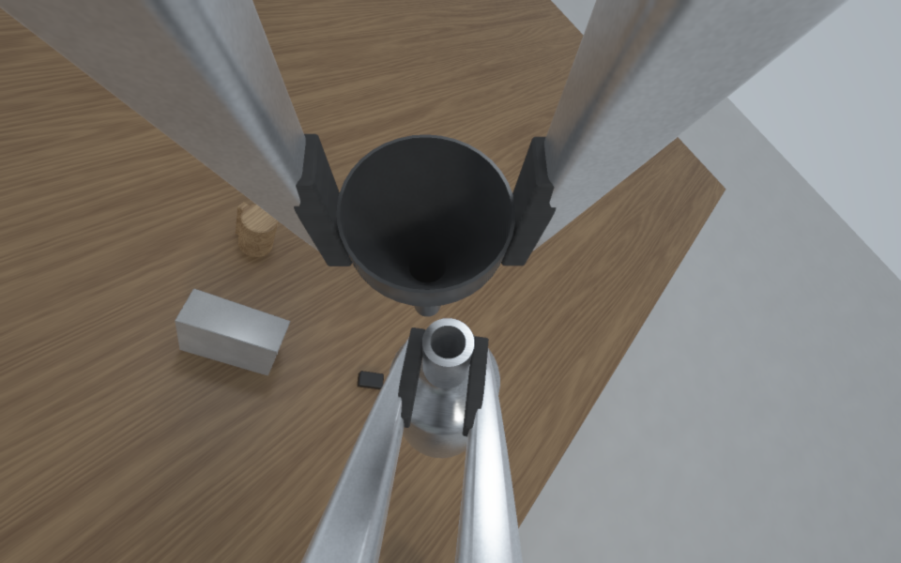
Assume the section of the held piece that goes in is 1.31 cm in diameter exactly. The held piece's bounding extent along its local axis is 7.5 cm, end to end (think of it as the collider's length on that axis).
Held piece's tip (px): (427, 303)
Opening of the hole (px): (448, 341)
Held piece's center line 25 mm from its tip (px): (427, 282)
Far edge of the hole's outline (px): (448, 325)
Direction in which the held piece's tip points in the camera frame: [-0.05, 0.33, 0.94]
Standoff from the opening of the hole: 1.28 cm
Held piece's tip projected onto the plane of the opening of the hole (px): (427, 318)
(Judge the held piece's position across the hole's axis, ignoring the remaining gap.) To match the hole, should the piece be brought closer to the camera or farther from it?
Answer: Closer
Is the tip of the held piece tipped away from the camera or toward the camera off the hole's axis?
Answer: Away
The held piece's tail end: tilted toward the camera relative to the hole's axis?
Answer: Yes
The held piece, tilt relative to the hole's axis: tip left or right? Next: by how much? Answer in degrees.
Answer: 1° left
